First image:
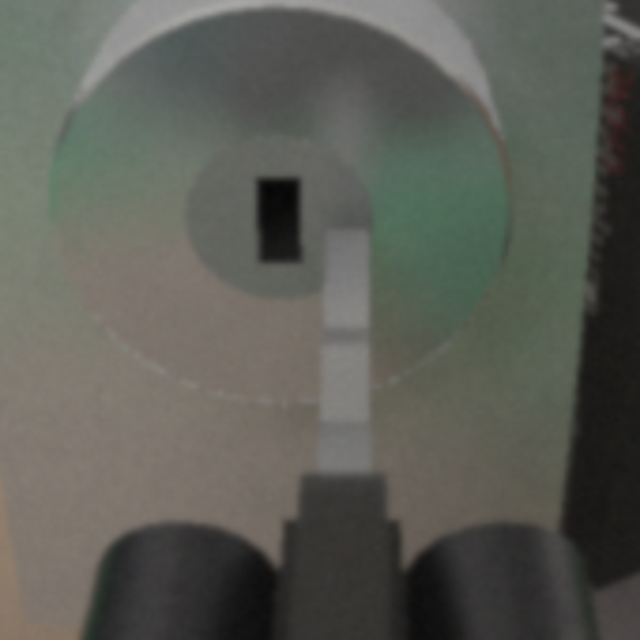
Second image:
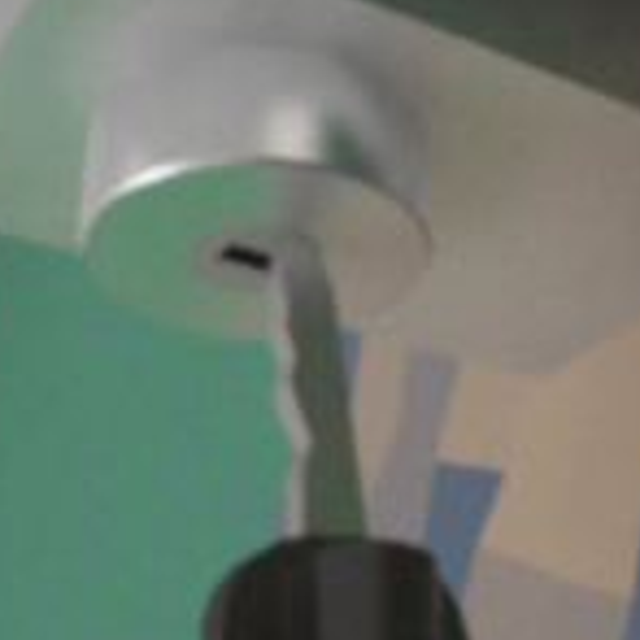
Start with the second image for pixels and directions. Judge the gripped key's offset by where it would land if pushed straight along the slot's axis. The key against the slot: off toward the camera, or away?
toward the camera

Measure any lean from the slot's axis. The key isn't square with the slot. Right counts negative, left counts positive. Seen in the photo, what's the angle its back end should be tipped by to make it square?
7°

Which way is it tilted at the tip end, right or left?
left

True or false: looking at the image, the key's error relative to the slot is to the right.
True

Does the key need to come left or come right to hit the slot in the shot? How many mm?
Left, 2.8 mm

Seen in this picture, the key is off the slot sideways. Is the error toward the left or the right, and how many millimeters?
Toward the right, 2.8 mm

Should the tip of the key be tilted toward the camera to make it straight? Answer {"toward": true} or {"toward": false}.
{"toward": false}

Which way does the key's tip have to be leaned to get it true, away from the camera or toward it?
Away

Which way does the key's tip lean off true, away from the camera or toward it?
Toward
